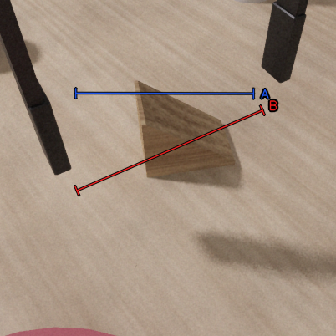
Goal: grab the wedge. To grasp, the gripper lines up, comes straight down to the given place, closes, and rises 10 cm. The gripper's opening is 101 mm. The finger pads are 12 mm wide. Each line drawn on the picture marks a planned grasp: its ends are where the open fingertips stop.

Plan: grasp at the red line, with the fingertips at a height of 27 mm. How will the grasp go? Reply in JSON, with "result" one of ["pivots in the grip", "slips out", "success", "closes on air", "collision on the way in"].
{"result": "slips out"}
